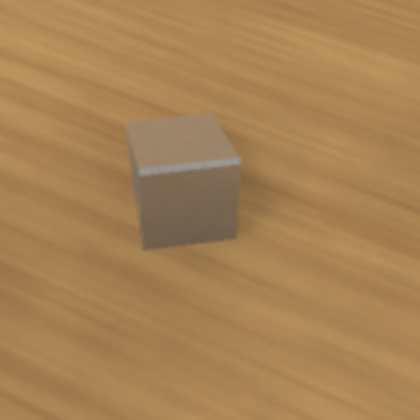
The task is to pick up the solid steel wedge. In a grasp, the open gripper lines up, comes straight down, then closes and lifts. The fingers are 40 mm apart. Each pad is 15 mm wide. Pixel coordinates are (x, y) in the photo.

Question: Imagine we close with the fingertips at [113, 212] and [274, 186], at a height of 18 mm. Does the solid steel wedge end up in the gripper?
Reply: Yes.
